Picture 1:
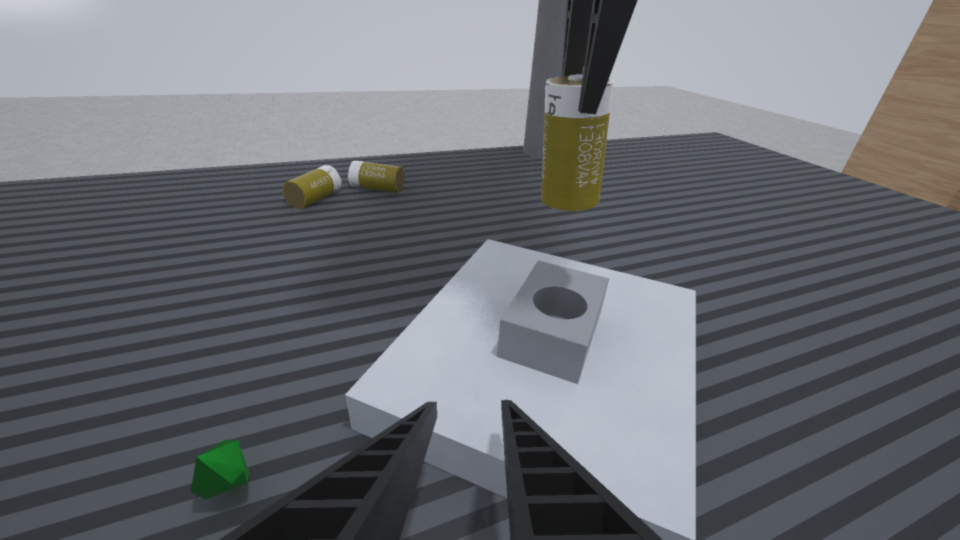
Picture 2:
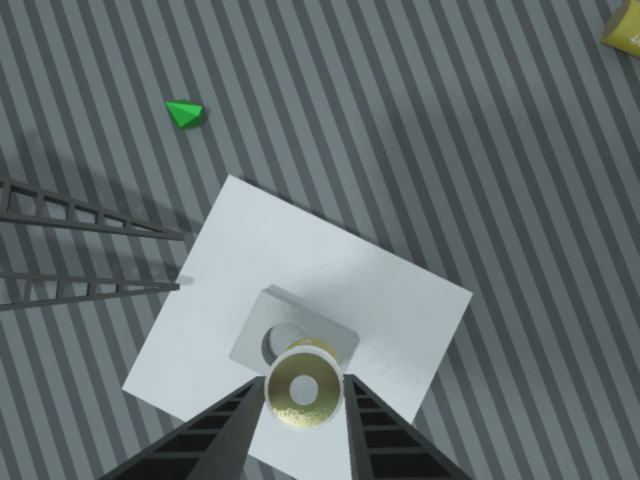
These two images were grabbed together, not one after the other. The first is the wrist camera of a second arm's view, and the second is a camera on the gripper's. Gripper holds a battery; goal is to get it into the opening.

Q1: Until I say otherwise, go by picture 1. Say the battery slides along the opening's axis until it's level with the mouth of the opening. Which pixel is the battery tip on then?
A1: (554, 285)

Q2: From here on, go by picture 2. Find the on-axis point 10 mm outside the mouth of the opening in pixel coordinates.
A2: (284, 351)

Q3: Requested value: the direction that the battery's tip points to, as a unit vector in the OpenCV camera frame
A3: [0.01, 0.14, 0.99]

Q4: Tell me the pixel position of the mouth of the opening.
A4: (286, 347)

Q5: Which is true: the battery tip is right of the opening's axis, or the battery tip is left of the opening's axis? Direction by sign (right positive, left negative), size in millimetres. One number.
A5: 14.5

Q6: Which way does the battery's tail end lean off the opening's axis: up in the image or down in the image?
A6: Up

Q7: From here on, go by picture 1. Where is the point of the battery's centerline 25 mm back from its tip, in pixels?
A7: (574, 144)

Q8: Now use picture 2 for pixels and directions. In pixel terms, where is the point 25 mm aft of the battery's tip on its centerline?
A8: (307, 377)

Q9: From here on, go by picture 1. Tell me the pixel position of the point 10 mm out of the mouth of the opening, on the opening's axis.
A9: (563, 285)

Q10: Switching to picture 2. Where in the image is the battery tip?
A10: (309, 368)

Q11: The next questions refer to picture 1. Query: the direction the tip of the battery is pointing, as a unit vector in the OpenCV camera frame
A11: [0.04, 0.84, 0.55]

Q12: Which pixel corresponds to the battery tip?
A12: (569, 199)

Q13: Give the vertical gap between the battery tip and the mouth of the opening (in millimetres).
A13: 47.3

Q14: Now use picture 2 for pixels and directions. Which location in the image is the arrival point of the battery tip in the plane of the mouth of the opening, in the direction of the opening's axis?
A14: (313, 348)

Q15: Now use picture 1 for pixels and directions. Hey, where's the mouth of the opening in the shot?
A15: (559, 302)
